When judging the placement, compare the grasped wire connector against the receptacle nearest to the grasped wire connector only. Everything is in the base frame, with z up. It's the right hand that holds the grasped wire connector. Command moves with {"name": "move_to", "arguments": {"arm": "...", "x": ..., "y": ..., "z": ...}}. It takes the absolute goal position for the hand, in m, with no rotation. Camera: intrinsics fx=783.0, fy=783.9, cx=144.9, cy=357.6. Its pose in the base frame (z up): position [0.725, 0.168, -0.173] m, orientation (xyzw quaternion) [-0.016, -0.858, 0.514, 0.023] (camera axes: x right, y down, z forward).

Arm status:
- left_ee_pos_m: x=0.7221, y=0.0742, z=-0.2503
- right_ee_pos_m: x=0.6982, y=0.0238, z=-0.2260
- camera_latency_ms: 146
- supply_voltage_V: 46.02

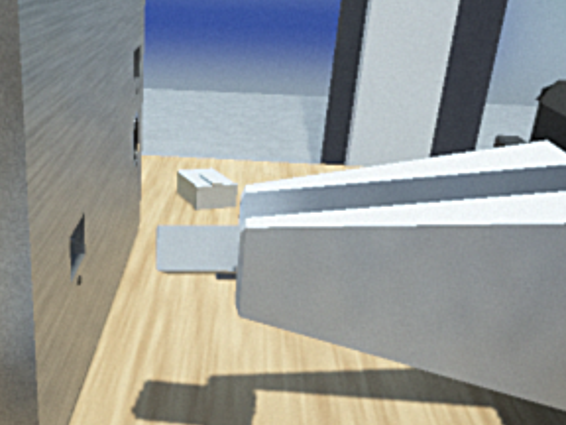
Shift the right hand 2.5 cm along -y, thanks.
{"name": "move_to", "arguments": {"arm": "right", "x": 0.6982, "y": -0.0012, "z": -0.2260}}
